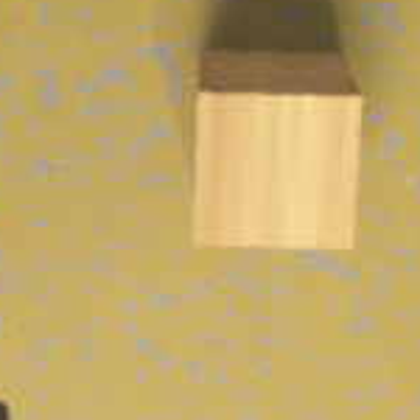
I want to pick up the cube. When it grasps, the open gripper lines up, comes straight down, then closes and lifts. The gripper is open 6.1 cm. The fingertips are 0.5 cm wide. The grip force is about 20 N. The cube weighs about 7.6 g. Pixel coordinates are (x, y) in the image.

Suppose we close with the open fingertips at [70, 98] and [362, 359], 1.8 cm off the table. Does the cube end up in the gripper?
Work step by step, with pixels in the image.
Way in: clear.
The fingers overlap it by 0.5 cm from their tips.
They meet a corner or a slope.
That's too steep for friction to hold.
Answer: No
